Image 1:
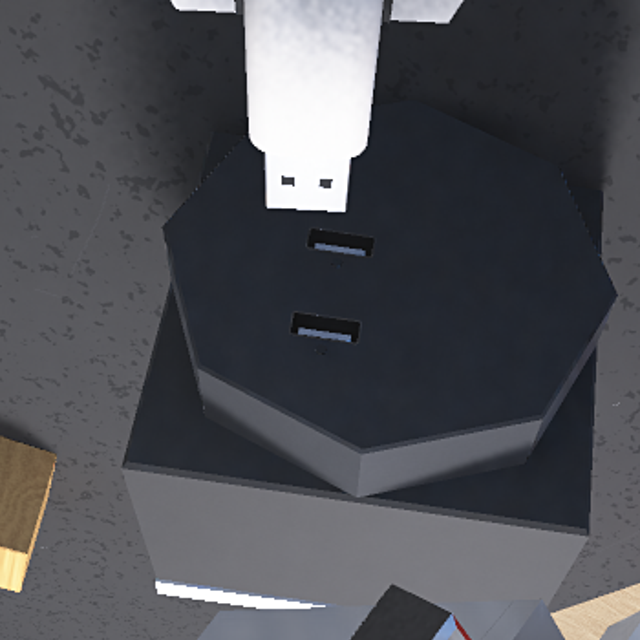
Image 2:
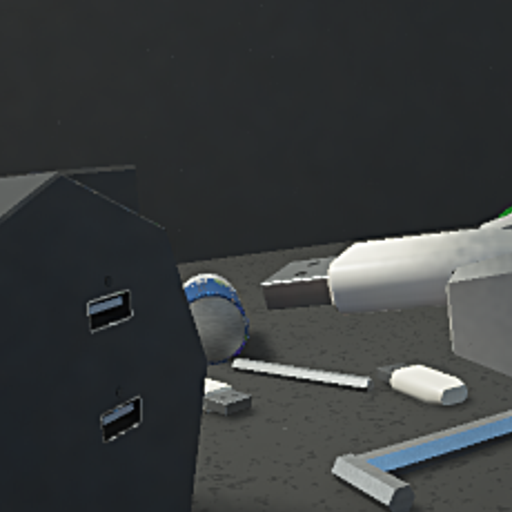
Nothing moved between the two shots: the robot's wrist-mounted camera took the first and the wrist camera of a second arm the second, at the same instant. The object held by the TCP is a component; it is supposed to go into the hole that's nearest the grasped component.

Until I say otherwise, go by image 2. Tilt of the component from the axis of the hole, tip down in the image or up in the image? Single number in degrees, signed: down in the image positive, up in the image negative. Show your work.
Tip at (278, 285)
20 mm back along its center line: (395, 273)
If it were straight, that would be at (398, 287)
The difference has a component of 14.1 px up in the image
At about 6.6 px/mm, that's 14.1 / 6.6 = 2.1 mm
Its back end leans asin(2.1 / 20) = 6° that way, so its tip points down in the image
Final answer: 6

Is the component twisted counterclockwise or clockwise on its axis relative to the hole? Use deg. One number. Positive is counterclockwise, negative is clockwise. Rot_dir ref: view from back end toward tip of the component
8

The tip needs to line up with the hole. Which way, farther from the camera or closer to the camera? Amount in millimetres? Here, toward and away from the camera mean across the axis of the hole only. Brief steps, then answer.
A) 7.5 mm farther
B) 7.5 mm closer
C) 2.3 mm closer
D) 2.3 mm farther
Image 2: tip at (278, 285), hole at (110, 310)
Image 1: tip at (306, 197), hole at (325, 327)
Let g be the gap along the axis, d the offset away from image 2's camera, and s the offset downward in image 2
s ≈ -4.7 mm
In image 2 it looks 27.0 mm out along the axis: 0.8 g + 0.6 d + 0.01 s = 27.0
In image 1 it looks -3.6 mm across the axis (right is positive): -0.95 d + 0.3 s = -3.6
Solving: g = 32.1 mm, d = 2.3 mm
Final answer: C

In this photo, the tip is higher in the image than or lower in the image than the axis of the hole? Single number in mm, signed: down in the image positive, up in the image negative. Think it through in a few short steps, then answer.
Tip at (278, 285), hole at (110, 310)
Gap along the axis ≈ 32.0 mm
Pushed straight in, it lands at (118, 284)
Its miss has a component of 26.1 px up in the image
Scale that way ≈ 5.51 px/mm
Offset = 26.1 / 5.51 = 4.7 mm
Final answer: -4.7

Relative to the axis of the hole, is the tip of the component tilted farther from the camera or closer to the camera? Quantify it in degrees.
farther, 3°

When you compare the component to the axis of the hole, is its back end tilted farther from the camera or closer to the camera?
closer
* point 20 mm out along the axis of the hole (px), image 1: (328, 242)
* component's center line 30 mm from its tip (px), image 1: (313, 13)
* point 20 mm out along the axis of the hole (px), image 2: (207, 312)
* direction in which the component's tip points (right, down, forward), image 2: [-0.85, 0.07, 0.53]
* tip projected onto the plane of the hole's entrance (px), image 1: (304, 343)

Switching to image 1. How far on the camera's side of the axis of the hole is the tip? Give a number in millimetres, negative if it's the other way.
3.7

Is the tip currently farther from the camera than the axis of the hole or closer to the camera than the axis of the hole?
closer

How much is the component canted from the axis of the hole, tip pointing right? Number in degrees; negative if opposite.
-1
